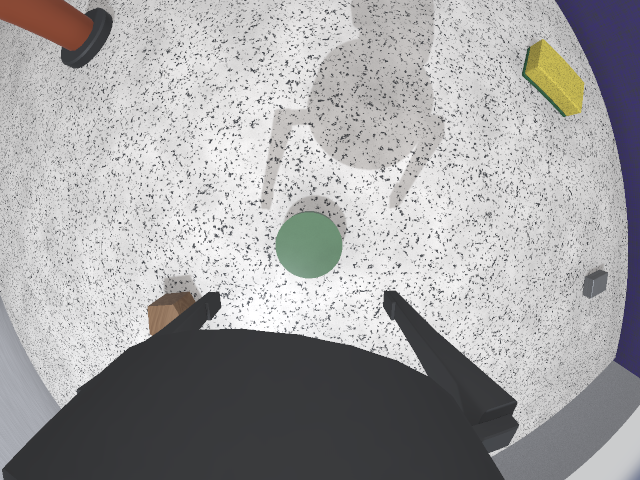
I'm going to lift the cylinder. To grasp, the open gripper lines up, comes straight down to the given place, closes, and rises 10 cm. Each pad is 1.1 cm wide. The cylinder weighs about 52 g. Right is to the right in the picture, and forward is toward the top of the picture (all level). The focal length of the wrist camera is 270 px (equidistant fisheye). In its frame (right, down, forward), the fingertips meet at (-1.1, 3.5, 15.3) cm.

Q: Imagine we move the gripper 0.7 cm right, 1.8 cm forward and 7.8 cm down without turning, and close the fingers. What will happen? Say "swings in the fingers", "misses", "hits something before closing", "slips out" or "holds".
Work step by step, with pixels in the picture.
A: Open fingertips: (256, 246) and (370, 244)
Their height above the table: 1.7 cm
Way in: clear.
The fingers overlap it by 0.7 cm from their tips.
Width at the pads: 5.5 cm
Once gripped, the pads press on it head-on.
Weight: about 52 g
Center of mass: (309, 243), 0.1 cm horizontally from the middle of where it's gripped
The pads can hold that.
Answer: holds
